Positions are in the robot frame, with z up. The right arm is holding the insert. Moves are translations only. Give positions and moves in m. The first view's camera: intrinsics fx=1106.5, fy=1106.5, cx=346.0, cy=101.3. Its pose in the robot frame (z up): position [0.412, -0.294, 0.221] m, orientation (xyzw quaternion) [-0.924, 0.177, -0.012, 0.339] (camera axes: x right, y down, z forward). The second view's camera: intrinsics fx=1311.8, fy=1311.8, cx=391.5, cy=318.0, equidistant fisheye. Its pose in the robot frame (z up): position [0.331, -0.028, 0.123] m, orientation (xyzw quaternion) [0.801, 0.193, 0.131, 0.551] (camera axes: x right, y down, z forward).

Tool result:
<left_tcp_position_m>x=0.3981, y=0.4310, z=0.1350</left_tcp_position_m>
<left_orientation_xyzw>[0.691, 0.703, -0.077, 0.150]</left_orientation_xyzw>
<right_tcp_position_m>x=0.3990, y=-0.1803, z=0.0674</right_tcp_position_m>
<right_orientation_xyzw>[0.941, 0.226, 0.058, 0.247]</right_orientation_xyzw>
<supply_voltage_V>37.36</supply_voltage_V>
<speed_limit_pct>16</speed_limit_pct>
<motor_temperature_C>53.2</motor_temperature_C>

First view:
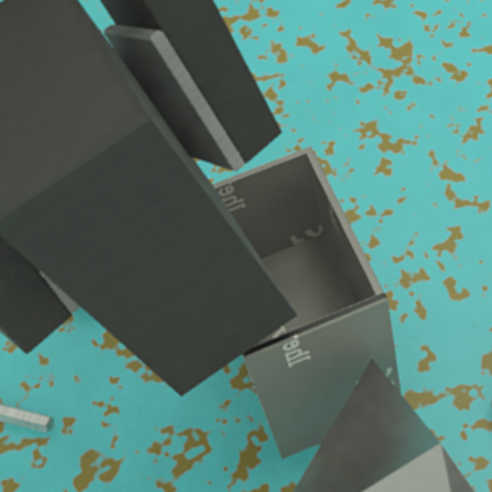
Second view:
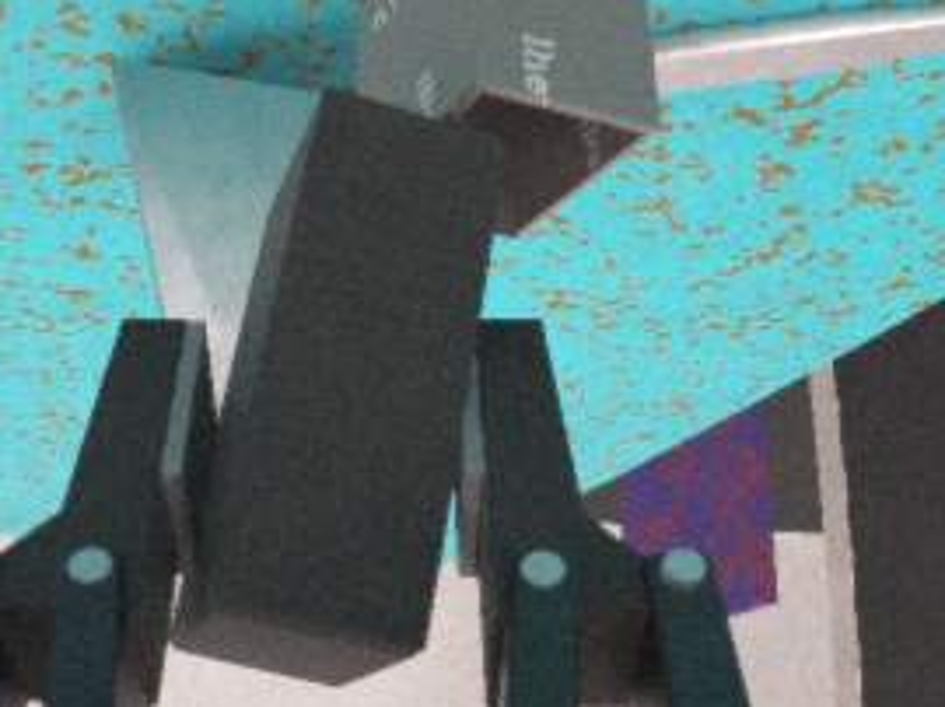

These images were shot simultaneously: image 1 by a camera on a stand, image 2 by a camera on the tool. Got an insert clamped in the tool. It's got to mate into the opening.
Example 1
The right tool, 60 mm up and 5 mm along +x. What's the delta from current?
x=0.0050, y=0.0000, z=0.0600
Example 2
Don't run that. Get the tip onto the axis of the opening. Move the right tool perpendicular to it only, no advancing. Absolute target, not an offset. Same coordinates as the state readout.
x=0.4165, y=-0.1761, z=0.0674
